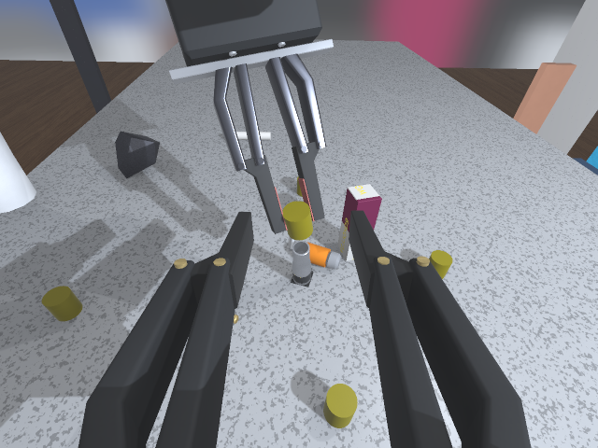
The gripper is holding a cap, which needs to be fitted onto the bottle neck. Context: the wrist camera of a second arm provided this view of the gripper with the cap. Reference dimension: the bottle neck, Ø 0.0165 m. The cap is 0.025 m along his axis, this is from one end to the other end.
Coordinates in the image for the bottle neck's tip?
(301, 247)

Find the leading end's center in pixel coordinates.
(300, 230)

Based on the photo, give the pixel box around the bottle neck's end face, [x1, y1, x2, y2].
[292, 240, 309, 255]

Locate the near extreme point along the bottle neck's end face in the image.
(301, 255)

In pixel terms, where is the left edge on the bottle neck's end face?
(292, 248)

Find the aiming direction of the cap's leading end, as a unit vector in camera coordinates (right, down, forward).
[0.14, 0.63, 0.77]

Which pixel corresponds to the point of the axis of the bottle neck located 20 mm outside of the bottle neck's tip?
(300, 235)

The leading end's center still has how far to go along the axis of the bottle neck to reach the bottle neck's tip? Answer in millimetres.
27.2 mm

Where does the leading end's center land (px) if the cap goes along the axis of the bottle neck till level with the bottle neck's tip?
(300, 247)

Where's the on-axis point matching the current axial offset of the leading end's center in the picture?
(300, 230)

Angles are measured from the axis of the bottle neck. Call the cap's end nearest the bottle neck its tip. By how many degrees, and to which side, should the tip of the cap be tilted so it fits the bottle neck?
7° to the left

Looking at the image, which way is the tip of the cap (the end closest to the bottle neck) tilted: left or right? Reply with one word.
right

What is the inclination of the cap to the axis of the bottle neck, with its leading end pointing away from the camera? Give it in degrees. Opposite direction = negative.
-2
